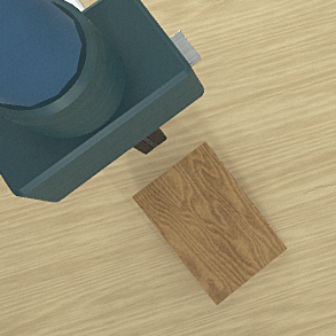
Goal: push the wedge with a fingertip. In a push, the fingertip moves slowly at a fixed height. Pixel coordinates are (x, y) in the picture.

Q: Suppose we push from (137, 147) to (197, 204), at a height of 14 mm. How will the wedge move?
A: It slides along with almost no turn.
